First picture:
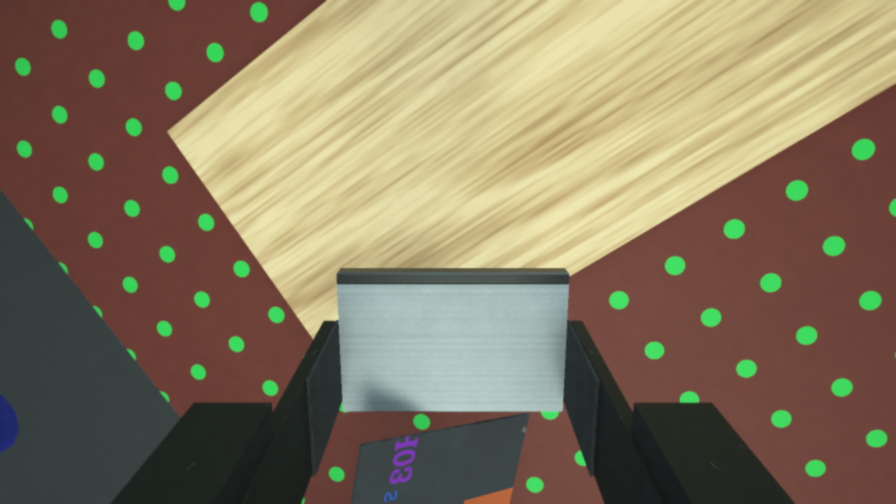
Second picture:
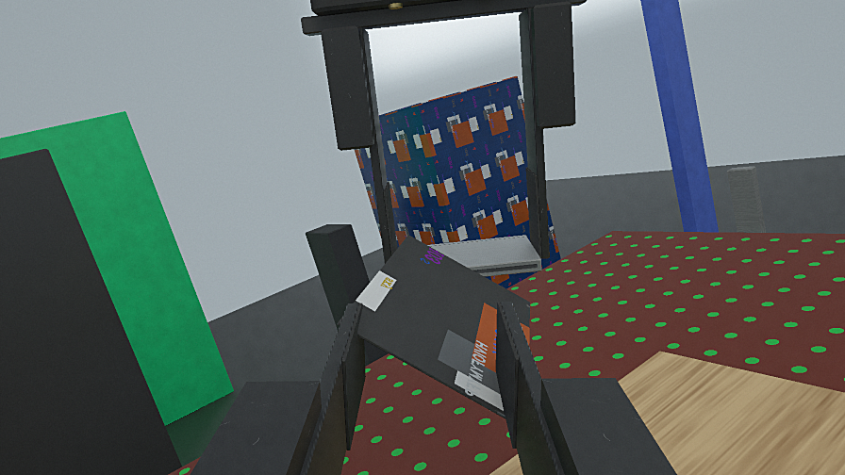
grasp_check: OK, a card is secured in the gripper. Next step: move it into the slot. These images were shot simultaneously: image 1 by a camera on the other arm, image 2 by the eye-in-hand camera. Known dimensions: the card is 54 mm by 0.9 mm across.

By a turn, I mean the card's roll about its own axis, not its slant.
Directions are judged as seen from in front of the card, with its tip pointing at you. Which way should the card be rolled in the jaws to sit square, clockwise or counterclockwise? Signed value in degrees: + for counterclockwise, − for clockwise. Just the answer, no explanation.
-28

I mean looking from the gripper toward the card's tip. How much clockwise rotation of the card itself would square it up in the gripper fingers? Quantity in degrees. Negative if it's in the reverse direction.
-28
